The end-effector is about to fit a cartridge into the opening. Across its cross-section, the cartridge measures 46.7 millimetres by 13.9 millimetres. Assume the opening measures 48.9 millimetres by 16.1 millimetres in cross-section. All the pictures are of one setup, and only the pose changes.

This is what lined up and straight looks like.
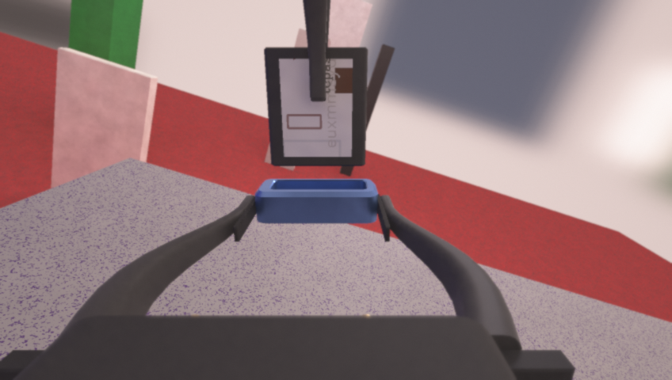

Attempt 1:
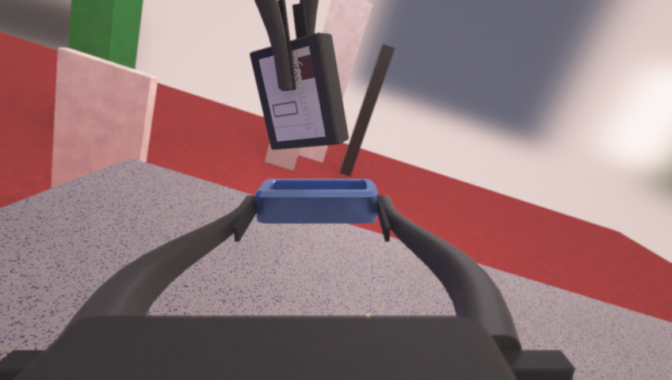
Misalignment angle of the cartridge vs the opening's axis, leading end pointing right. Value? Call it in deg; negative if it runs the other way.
+10

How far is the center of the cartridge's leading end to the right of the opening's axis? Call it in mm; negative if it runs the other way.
-5.0

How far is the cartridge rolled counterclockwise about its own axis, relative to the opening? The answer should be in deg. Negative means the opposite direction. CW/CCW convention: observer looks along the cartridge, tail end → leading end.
-29

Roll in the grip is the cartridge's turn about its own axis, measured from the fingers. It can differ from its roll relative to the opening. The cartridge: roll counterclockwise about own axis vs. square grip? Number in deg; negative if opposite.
0

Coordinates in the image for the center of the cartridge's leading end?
[309, 145]

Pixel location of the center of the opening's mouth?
[319, 184]

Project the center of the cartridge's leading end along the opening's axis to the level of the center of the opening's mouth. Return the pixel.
[309, 172]

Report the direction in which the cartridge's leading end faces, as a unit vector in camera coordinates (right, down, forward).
[0.17, 0.95, 0.26]

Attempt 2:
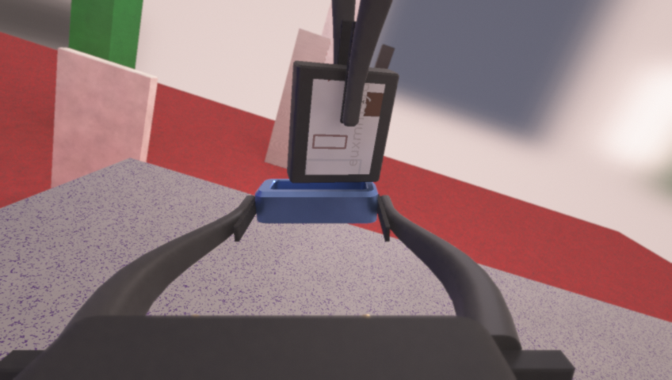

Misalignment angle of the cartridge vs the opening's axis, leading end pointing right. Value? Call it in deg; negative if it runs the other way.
-7

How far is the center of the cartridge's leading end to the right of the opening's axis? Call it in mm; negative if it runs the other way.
+7.3

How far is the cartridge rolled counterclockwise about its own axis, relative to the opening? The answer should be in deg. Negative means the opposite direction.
+16

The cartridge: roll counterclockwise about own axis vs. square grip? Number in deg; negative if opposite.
0

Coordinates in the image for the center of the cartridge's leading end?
[333, 177]

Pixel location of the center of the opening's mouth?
[319, 184]

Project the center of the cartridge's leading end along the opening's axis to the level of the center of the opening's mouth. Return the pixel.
[333, 184]

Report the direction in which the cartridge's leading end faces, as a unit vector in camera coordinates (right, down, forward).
[-0.12, 0.89, 0.44]
